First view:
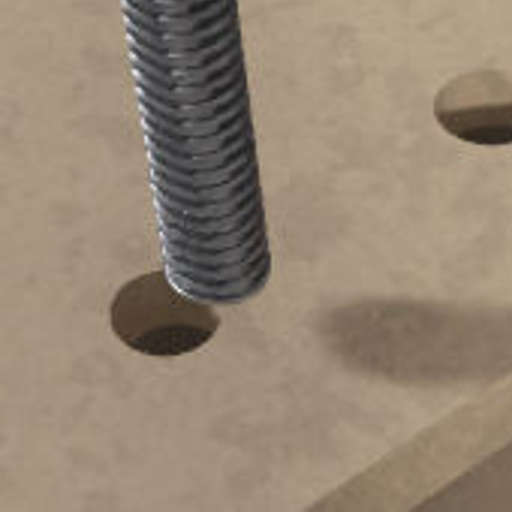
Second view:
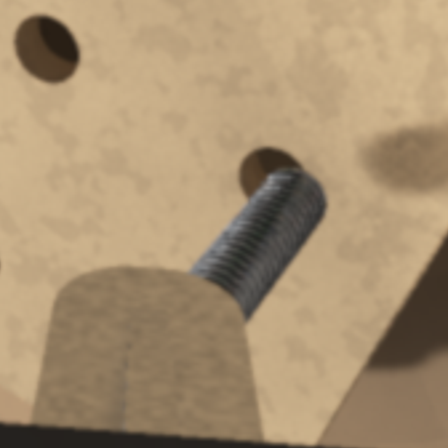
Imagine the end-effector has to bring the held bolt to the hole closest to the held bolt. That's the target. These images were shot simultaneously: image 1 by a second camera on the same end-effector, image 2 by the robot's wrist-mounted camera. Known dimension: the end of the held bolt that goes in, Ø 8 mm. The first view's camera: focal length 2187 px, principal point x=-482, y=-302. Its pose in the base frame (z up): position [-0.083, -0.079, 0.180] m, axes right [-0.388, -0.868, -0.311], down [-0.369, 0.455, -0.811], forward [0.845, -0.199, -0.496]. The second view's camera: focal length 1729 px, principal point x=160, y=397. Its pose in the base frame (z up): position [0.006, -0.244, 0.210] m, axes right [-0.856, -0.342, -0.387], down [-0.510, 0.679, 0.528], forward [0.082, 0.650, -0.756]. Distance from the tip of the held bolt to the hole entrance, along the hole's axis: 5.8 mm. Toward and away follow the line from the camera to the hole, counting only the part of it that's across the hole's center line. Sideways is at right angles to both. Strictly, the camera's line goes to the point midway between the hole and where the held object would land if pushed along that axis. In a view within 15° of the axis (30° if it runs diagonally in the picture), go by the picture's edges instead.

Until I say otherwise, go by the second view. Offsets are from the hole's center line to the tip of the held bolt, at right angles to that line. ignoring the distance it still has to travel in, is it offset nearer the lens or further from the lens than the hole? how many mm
nearer the lens, 3.7 mm

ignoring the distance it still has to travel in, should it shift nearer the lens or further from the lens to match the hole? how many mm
further from the lens, 3.7 mm

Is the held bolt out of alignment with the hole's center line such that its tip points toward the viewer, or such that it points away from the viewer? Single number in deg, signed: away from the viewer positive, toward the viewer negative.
+4
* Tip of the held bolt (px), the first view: x=218, y=270
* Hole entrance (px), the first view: x=165, y=312
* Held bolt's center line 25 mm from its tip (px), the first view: x=181, y=15
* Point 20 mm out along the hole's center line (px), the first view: x=120, y=130
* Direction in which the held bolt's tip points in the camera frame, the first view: [0.26, 0.84, 0.48]
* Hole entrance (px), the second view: x=273, y=180
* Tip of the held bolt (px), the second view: x=295, y=198
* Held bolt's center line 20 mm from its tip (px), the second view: x=235, y=274
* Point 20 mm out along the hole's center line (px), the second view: x=209, y=262
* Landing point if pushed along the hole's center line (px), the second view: x=312, y=176
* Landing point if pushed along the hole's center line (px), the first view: x=229, y=321
